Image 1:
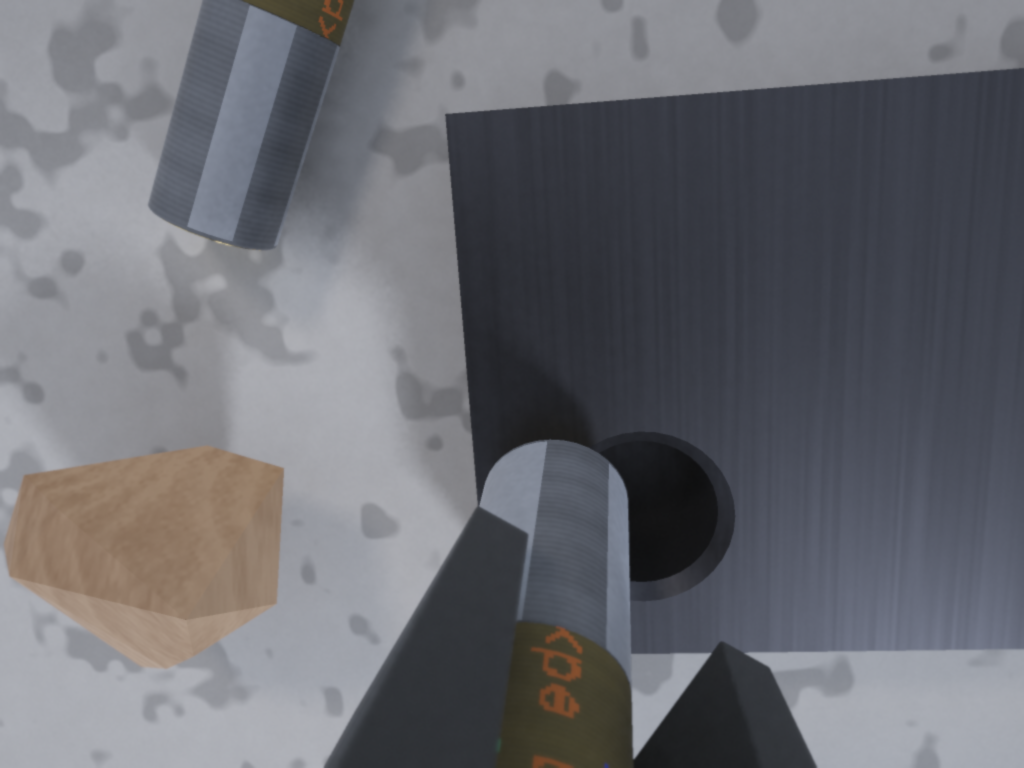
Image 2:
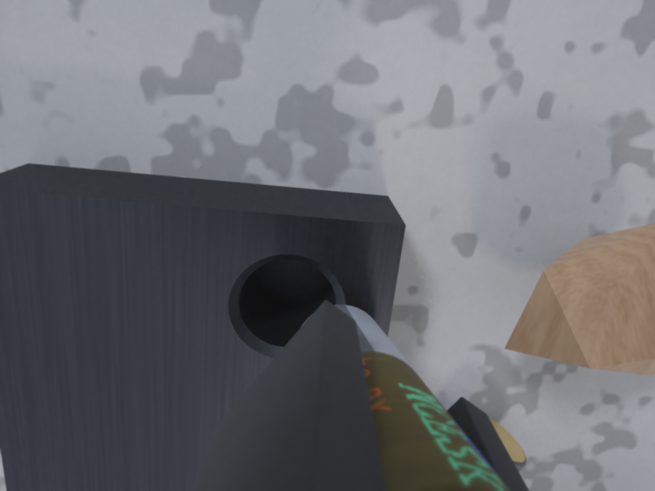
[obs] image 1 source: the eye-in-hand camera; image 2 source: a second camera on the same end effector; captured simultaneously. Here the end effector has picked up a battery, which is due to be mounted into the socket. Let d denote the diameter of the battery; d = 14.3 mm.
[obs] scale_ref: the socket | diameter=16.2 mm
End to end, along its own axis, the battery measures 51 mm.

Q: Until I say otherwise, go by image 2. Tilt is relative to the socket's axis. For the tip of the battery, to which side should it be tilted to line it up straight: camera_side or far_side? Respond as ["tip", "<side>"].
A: ["tip", "camera_side"]
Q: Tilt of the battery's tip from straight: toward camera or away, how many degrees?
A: Away, 14°
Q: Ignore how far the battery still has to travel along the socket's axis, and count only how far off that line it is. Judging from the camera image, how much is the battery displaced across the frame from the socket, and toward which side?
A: 8 mm toward the right
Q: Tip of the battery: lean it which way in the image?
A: Right
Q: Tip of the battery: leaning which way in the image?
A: Left
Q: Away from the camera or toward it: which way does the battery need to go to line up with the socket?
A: toward
